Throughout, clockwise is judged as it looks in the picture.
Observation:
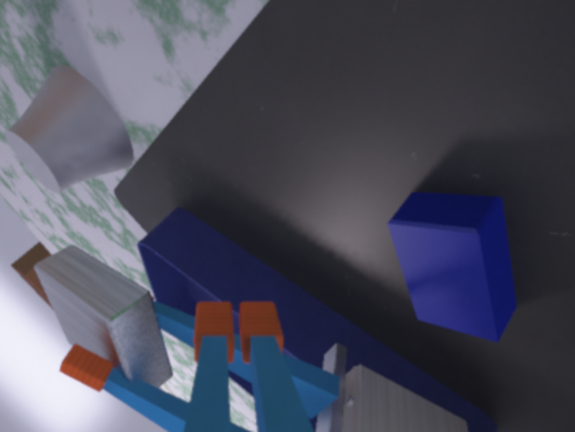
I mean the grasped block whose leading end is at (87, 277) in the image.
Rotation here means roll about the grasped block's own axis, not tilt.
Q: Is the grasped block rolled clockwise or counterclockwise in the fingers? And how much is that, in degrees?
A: clockwise, 28°
